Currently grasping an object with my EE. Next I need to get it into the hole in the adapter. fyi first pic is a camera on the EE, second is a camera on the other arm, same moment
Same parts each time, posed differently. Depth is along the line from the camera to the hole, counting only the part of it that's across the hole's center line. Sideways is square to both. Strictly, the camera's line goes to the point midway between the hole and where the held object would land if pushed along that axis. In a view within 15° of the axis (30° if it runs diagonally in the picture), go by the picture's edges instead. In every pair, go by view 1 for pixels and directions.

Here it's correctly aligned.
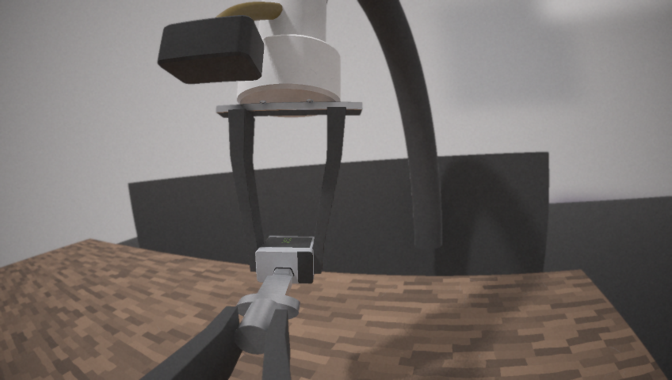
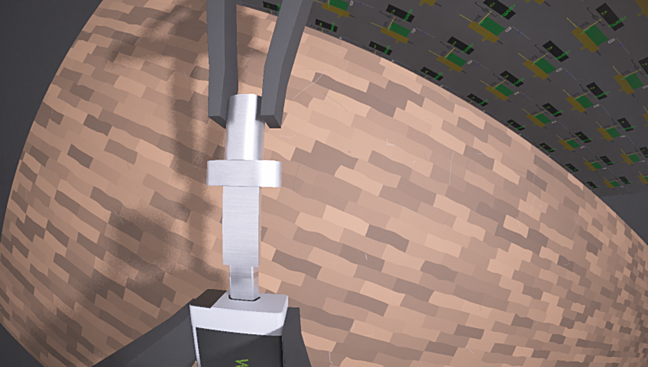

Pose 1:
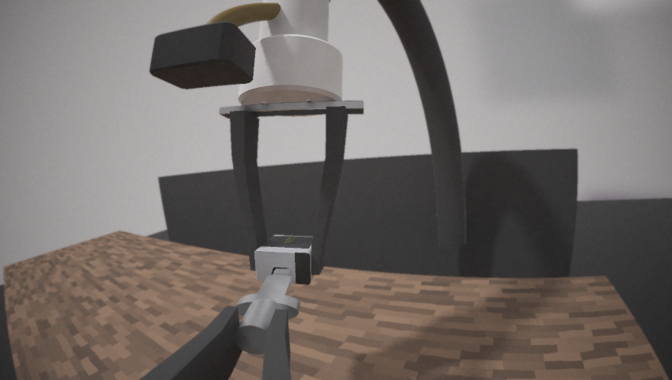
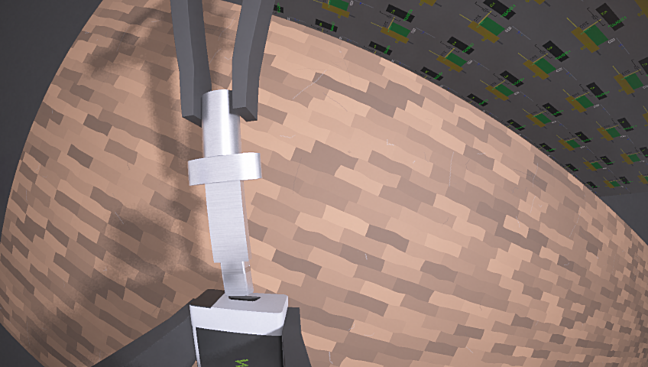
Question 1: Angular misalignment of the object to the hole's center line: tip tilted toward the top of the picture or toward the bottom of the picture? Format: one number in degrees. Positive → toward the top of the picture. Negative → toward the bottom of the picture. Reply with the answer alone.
-1
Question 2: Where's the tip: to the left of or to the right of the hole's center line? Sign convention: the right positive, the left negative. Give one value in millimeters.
2.0
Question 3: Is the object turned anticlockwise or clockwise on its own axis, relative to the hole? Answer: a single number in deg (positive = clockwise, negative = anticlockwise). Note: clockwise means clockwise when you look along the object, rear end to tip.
0
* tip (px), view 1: (283, 272)
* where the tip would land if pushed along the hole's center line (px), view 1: (284, 271)

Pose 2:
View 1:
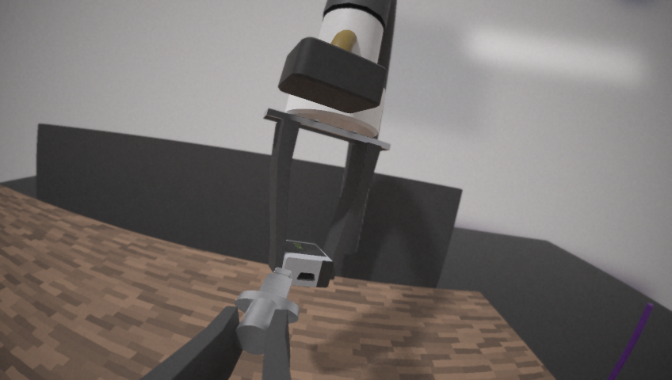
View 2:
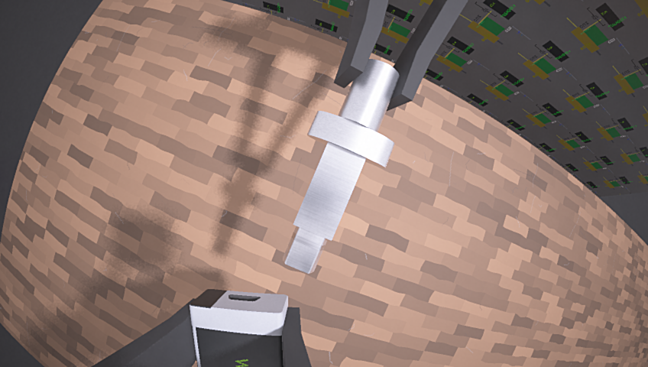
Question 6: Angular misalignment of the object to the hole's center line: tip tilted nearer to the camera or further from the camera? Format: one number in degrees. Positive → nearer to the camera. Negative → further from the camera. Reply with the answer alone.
-15
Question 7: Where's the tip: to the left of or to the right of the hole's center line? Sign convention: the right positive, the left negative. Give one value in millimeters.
-12.5
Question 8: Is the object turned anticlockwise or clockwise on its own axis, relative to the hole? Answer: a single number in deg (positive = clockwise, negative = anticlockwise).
0
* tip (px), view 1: (283, 272)
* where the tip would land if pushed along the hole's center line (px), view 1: (278, 262)

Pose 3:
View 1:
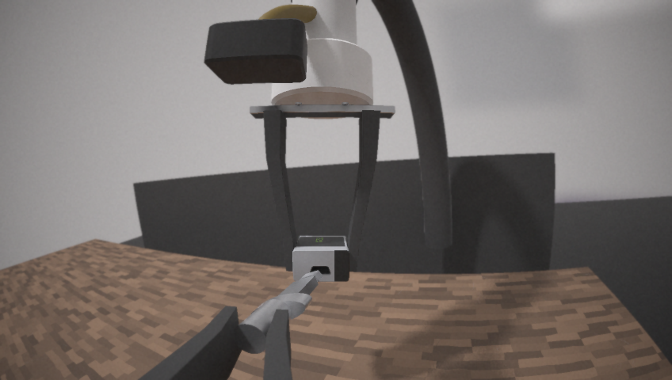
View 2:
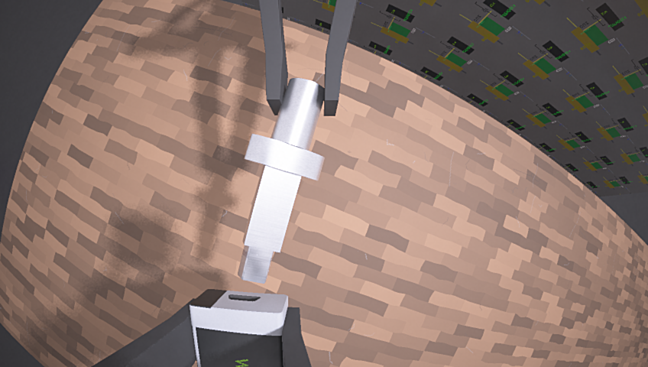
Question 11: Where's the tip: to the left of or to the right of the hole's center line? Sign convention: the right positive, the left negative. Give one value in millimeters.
-4.3
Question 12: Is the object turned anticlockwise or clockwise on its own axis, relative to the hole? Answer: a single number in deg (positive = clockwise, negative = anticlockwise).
-22
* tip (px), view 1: (313, 275)
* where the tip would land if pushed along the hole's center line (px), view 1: (313, 271)

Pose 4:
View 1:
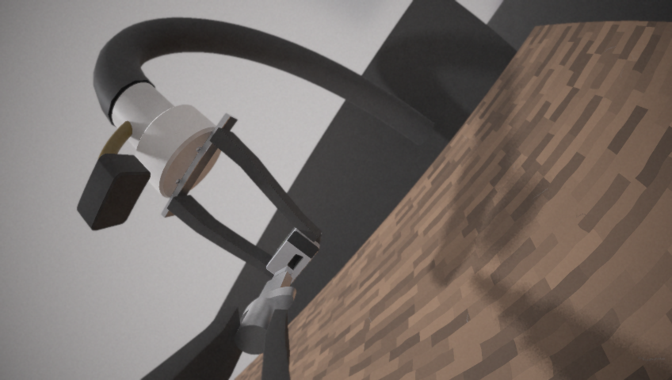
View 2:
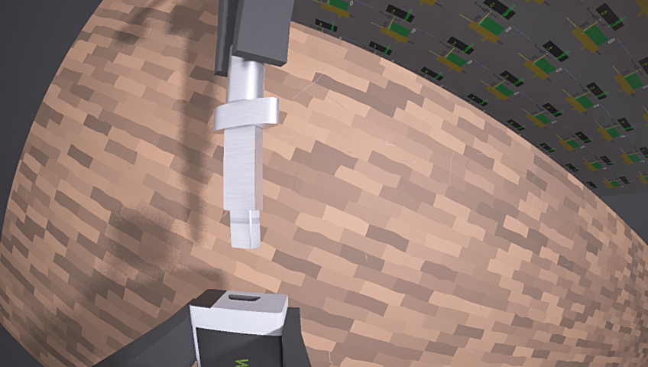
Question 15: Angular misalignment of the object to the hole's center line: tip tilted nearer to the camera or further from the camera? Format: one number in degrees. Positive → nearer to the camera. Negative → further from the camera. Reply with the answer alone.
-2
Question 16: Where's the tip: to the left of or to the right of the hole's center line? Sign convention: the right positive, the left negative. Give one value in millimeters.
-4.6
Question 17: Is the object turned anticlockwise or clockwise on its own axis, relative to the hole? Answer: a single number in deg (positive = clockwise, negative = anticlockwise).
20
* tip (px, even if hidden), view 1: (283, 272)
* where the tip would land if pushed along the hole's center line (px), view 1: (288, 260)

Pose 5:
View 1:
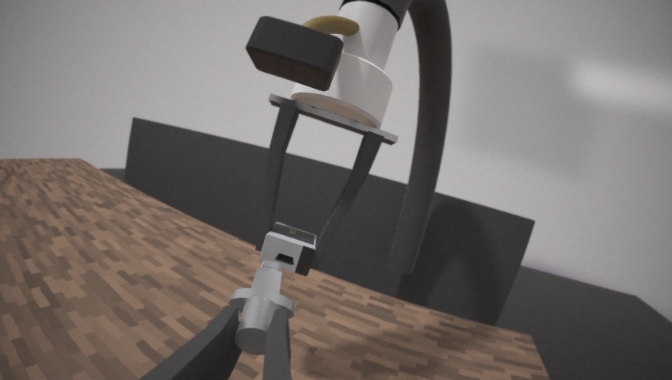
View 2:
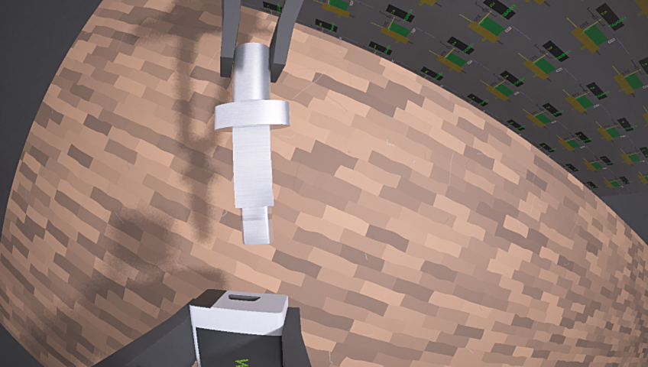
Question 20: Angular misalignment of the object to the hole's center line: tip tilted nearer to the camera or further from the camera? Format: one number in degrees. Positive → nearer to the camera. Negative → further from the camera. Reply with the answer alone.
1
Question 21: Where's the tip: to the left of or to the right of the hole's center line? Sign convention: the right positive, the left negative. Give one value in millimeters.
-7.6
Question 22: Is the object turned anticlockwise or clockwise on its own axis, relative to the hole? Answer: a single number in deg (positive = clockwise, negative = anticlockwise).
-6
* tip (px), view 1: (271, 264)
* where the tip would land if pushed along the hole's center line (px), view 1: (276, 253)
